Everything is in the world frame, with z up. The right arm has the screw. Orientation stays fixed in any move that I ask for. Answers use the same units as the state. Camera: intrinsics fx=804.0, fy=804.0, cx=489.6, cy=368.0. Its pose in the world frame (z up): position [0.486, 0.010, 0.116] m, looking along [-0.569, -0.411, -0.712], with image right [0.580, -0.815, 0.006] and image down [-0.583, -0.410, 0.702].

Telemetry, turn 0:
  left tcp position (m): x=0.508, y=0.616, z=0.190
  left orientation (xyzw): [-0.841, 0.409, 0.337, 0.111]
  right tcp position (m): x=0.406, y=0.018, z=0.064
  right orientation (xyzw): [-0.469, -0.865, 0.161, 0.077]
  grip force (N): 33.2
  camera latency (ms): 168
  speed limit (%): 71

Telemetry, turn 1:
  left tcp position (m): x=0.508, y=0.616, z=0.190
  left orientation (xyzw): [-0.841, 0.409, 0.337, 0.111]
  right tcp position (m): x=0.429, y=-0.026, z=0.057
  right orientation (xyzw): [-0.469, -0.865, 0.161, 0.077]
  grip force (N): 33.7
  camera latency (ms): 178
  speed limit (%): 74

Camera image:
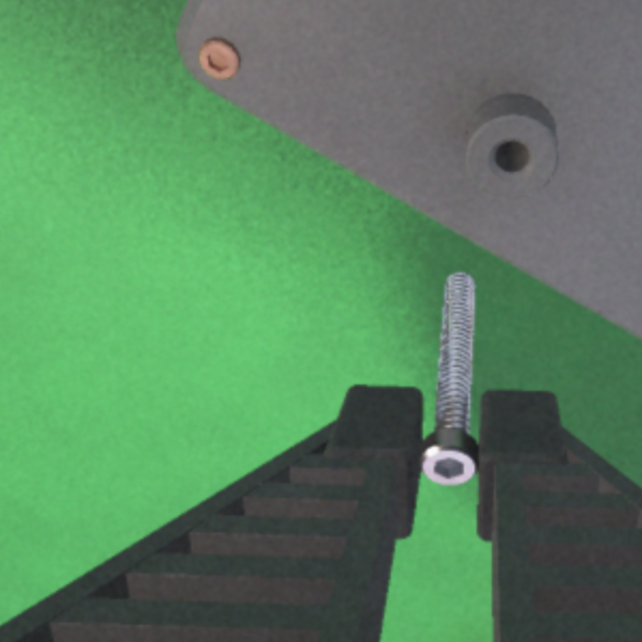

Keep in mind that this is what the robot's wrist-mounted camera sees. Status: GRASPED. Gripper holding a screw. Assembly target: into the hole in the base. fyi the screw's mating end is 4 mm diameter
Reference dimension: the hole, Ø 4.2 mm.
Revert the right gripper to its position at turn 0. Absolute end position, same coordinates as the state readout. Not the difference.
x=0.406, y=0.018, z=0.064
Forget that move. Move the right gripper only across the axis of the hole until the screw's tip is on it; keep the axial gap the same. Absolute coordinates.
x=0.448, y=-0.021, z=0.057
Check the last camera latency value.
178 ms
